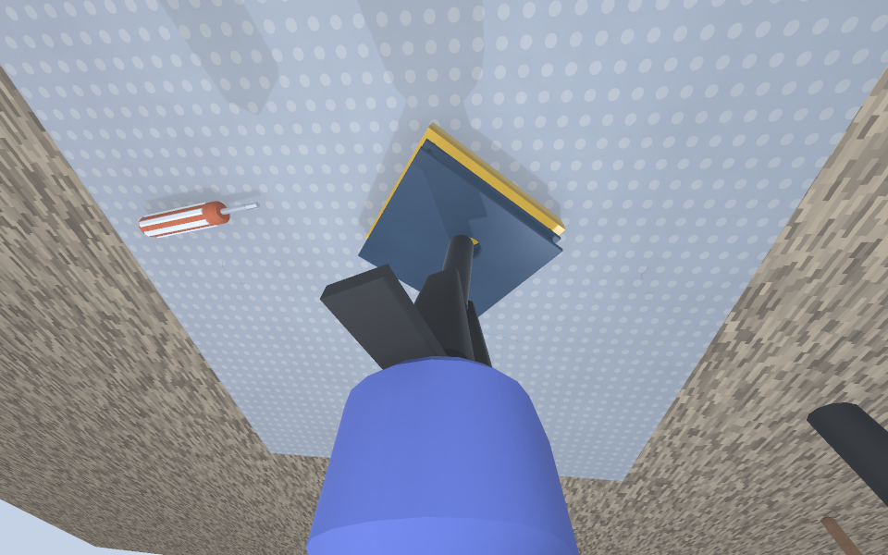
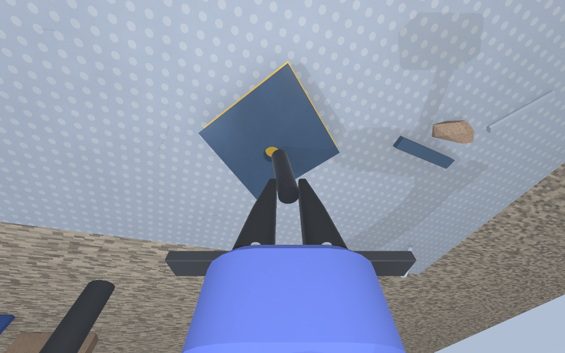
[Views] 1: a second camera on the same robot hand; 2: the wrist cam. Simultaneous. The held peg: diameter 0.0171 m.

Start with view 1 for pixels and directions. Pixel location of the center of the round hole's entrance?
[467, 248]
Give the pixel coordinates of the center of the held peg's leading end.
[461, 246]
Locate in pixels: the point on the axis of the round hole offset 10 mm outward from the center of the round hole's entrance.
[465, 257]
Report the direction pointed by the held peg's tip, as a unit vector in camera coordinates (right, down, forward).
[0.13, -0.54, 0.83]
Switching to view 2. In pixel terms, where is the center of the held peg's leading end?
[279, 156]
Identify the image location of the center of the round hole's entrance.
[272, 154]
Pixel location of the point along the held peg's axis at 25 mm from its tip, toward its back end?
[282, 168]
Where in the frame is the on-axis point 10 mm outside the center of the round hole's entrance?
[271, 158]
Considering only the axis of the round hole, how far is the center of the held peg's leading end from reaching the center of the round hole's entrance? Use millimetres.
7.7 mm
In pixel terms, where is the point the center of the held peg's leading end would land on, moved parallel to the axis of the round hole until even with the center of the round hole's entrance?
[279, 154]
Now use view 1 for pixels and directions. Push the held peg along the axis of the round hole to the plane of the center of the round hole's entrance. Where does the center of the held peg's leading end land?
[462, 239]
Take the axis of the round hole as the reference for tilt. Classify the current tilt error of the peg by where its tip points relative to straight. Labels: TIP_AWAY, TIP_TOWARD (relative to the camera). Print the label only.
TIP_AWAY
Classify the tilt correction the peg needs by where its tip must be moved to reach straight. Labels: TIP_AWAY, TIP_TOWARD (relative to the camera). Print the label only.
TIP_TOWARD
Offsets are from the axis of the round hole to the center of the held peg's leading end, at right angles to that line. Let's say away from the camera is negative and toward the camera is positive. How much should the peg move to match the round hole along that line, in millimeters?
-6.6 mm
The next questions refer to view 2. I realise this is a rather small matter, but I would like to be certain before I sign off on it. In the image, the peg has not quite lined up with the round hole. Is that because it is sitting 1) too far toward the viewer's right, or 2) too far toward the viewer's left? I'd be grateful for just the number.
1
